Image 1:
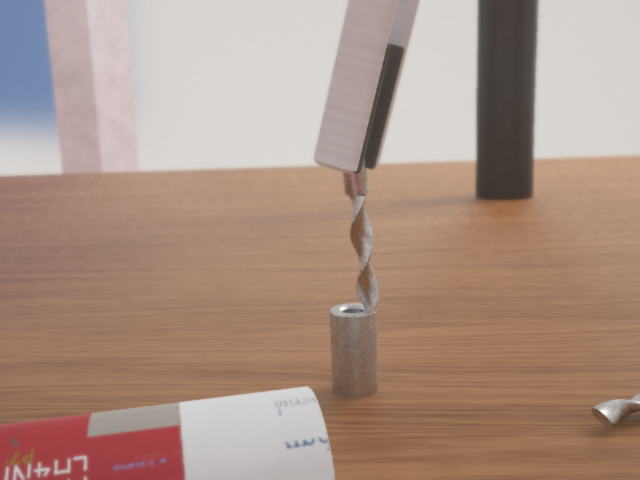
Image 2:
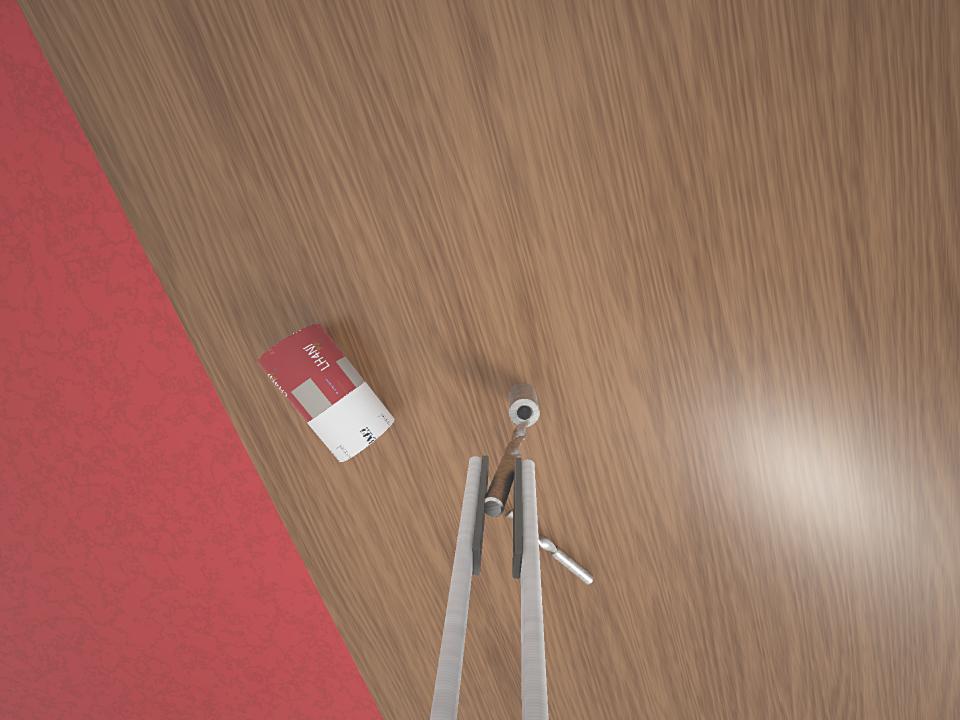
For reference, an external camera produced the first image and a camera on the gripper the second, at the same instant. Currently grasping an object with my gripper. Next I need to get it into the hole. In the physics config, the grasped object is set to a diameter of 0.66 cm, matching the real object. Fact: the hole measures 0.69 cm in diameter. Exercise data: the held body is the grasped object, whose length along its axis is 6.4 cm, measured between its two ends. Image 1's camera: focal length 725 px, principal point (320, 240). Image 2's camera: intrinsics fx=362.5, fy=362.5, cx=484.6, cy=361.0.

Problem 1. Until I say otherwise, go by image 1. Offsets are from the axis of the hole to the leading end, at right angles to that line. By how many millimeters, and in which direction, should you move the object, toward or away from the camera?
1.8 mm away from the camera
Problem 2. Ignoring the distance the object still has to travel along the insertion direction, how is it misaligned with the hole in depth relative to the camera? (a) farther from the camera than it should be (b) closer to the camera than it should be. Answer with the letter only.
b
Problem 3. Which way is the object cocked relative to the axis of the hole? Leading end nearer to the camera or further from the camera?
Further
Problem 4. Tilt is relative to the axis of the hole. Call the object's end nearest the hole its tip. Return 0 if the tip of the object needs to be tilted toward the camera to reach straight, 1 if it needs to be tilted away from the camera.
0
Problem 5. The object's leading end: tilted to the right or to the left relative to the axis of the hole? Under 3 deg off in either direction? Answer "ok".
Right
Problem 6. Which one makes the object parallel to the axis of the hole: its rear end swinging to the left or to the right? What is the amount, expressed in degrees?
Right, 4.5 deg
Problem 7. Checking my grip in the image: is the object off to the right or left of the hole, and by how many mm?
Right, 5.0 mm
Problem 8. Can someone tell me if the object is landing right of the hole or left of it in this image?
It's landing right of it.
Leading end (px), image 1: (369, 308)
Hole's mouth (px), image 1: (353, 309)
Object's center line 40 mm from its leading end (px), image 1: (355, 178)
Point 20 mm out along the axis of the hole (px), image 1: (350, 243)
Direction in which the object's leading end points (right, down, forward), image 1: [0.12, 0.93, 0.34]
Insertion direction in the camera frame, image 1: [0.04, 0.98, 0.19]
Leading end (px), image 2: (523, 424)
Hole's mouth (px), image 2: (524, 413)
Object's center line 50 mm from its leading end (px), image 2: (502, 482)
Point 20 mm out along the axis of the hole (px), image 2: (526, 432)
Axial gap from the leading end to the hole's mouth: 0.06 cm
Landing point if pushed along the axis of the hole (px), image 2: (523, 424)
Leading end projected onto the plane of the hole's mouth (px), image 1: (369, 310)
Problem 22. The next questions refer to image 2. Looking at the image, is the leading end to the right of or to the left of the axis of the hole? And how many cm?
Left, 0.07 cm
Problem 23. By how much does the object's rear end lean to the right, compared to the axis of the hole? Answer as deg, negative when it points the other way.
-10.0
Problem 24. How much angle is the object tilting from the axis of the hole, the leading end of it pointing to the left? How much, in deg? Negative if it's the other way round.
-10.0
